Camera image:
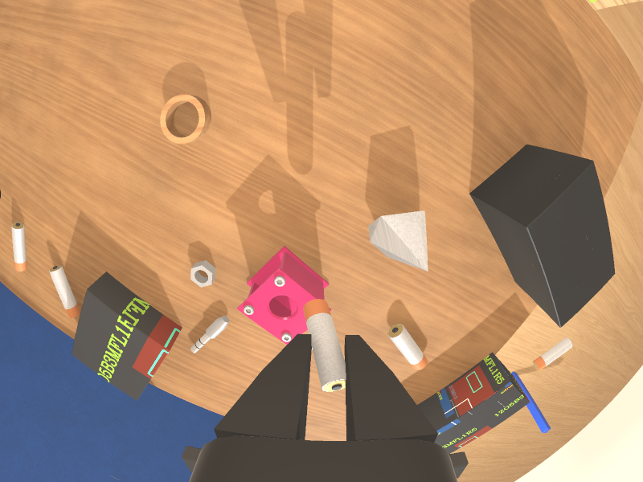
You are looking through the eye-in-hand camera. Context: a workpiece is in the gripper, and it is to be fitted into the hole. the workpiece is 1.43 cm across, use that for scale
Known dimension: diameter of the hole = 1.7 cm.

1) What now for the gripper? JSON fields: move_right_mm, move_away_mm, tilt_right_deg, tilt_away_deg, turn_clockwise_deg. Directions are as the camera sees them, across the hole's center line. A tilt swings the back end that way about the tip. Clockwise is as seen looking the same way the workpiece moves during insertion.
{"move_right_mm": -19.2, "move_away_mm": 9.4, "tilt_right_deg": -13, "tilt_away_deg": -16, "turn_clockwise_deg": 0}
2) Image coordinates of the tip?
(315, 306)
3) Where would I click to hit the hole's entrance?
(282, 307)
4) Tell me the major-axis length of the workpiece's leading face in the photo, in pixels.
25 px
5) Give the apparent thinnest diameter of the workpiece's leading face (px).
15 px
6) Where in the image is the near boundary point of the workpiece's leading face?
(317, 298)
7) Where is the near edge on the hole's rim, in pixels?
(283, 296)
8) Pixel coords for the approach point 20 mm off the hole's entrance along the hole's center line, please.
(279, 328)
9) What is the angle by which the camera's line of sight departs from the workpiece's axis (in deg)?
54 degrees
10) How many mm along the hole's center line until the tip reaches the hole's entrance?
9 mm
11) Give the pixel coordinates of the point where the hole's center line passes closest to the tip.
(281, 316)
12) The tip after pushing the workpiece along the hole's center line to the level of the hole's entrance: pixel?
(315, 297)
